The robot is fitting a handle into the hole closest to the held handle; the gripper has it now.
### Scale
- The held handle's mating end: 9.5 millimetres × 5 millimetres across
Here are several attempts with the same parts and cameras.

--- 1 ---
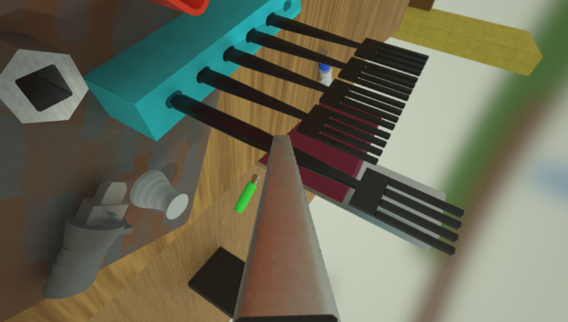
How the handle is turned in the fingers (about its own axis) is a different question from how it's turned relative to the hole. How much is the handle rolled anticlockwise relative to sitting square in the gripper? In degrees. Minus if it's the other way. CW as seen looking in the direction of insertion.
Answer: 0
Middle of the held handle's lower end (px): (174, 99)
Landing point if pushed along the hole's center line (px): (174, 99)

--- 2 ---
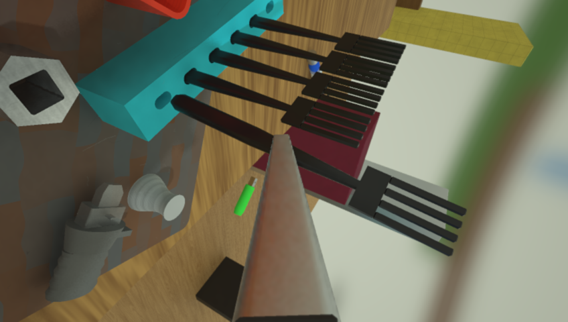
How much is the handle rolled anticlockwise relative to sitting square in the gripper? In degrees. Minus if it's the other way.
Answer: 11
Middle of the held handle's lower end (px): (174, 99)
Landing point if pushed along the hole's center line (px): (160, 94)

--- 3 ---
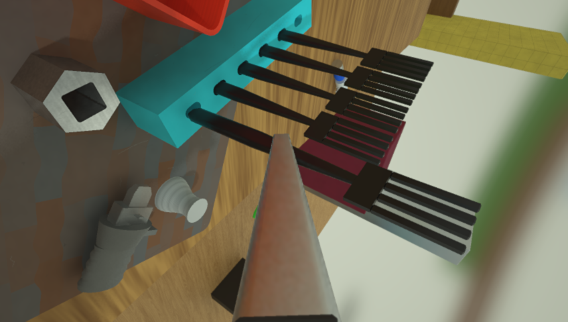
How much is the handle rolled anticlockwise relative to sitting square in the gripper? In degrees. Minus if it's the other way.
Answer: 1
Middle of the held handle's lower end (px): (192, 112)
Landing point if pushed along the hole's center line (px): (190, 112)

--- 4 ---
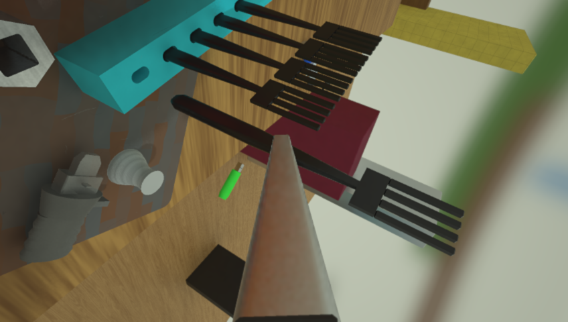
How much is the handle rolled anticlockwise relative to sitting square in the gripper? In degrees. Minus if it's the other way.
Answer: 0
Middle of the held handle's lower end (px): (174, 99)
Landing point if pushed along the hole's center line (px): (134, 80)

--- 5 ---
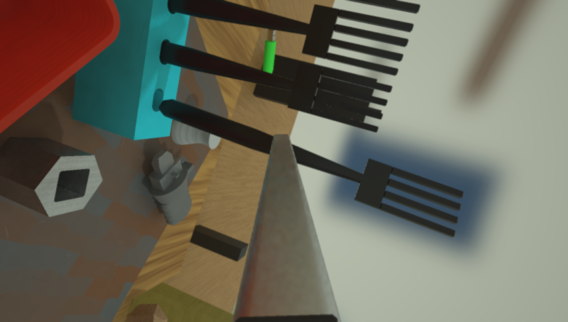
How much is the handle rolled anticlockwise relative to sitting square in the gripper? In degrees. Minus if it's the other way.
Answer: 14
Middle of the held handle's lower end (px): (162, 105)
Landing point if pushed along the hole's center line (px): (156, 103)

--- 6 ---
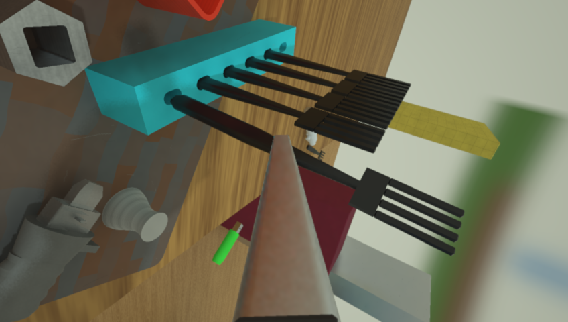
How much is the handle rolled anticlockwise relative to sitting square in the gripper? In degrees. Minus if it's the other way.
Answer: 0
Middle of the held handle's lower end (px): (174, 99)
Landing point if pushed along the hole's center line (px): (170, 97)

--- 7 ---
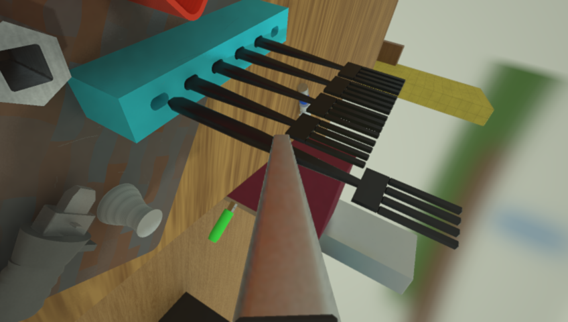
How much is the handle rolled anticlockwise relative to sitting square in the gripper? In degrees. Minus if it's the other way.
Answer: -9
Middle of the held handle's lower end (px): (171, 101)
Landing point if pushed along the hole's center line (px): (166, 98)

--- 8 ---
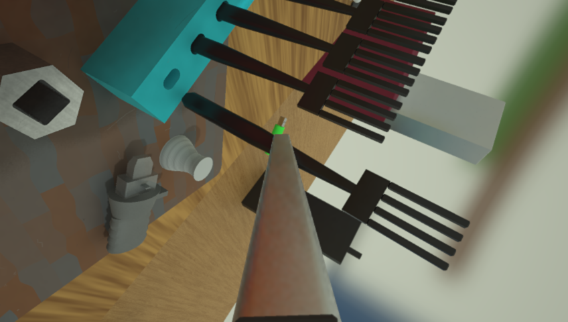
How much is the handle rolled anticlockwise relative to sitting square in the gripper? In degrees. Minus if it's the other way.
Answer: 18
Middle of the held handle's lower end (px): (185, 97)
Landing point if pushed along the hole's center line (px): (182, 96)
